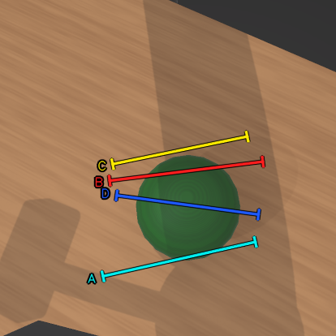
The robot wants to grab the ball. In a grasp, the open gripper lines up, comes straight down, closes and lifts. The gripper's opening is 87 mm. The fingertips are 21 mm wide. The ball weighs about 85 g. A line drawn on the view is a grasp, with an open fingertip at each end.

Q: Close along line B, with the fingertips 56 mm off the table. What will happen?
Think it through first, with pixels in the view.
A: Open fingertips: (109, 180) and (262, 161)
Way in: clear.
The fingers overlap it by 8 mm from their tips.
They meet a corner or a slope.
That's too steep for friction to hold.
Answer: It slips out of the fingers as they lift.
